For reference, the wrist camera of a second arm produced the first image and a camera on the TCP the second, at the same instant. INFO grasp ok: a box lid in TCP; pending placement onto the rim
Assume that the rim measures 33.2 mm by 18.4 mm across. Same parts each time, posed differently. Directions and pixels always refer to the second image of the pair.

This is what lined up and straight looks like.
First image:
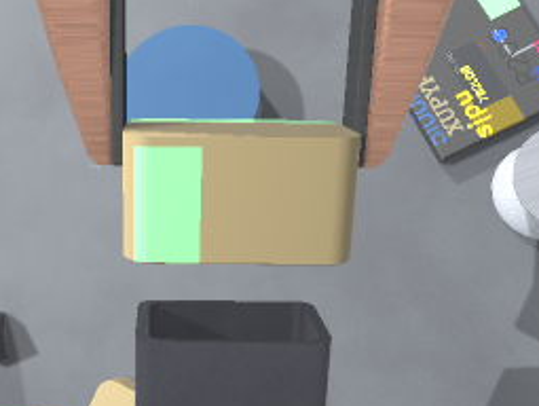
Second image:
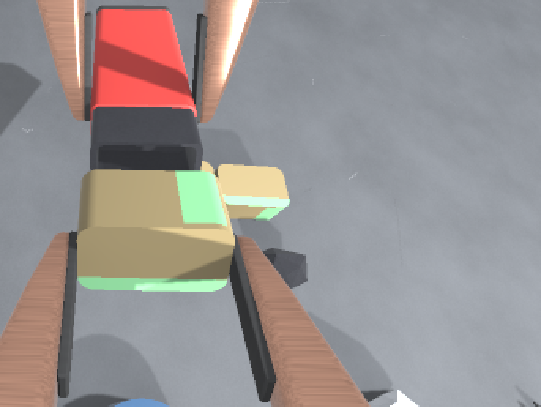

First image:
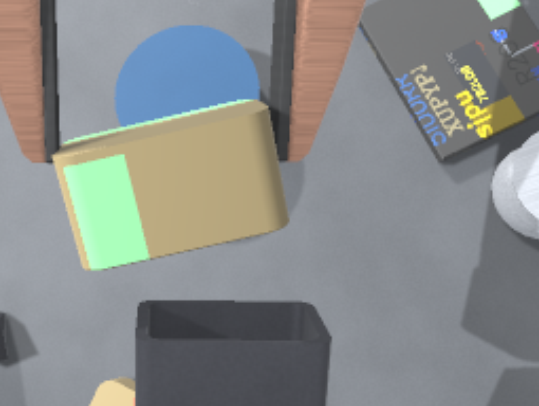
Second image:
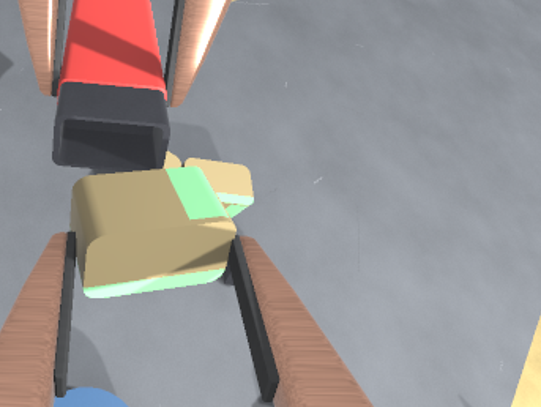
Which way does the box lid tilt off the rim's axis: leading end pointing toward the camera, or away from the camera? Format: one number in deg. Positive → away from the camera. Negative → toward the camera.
-2

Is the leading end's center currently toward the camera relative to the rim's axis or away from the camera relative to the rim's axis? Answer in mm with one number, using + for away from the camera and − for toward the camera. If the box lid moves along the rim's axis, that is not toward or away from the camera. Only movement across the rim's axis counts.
8.6

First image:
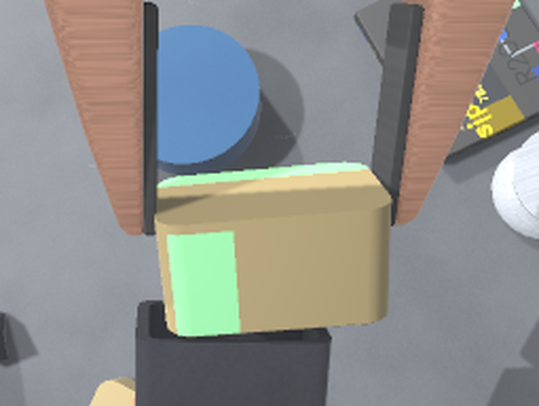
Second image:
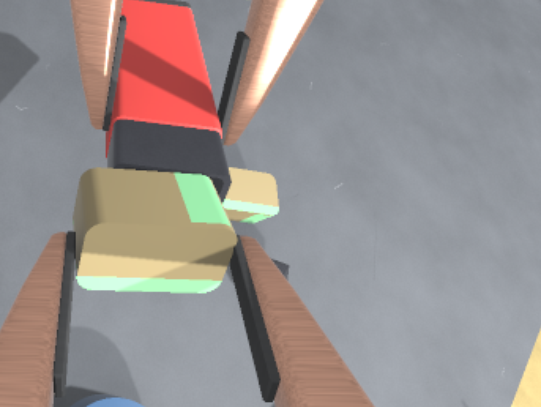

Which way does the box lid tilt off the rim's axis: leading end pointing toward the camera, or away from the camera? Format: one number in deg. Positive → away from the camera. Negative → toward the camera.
6

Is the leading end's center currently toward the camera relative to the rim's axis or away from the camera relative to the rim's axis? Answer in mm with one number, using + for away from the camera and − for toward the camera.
-1.3

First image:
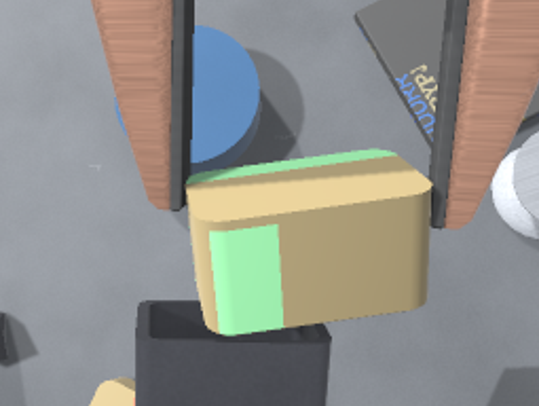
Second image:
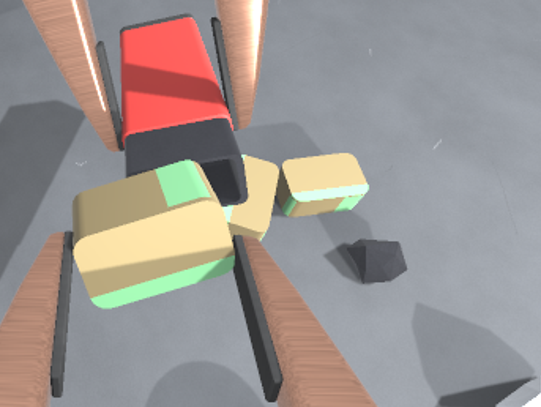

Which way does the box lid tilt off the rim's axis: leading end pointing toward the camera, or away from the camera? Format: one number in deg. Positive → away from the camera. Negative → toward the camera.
9

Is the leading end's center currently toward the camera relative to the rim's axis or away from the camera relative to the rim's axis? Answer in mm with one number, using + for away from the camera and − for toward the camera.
0.2

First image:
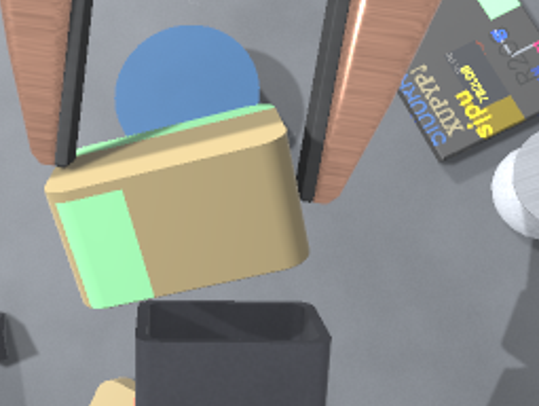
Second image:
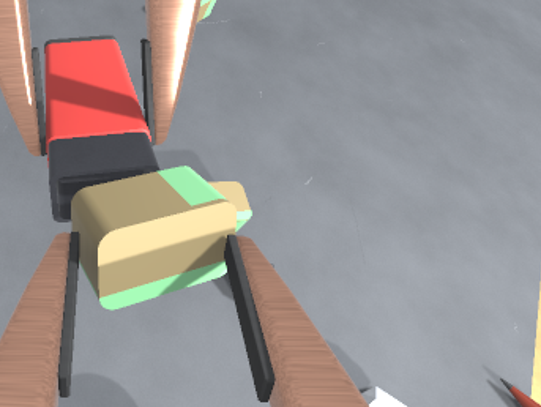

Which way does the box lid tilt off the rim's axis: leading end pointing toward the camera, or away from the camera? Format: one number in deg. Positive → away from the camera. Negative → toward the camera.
5

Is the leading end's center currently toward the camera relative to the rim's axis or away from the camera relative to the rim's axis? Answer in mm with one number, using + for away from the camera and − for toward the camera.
-2.8

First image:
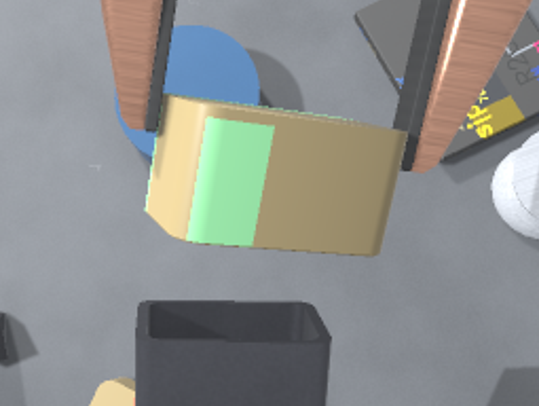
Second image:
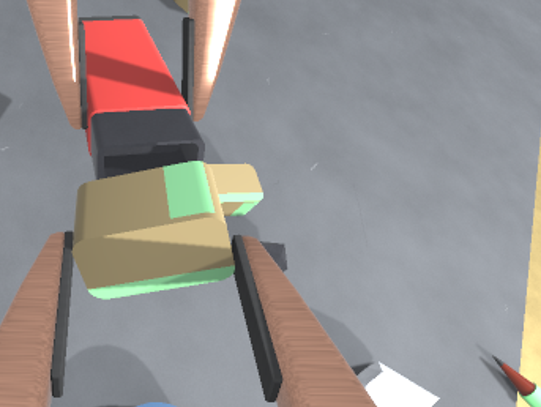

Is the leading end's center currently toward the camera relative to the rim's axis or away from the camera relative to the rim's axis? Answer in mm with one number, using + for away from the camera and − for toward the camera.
-3.3
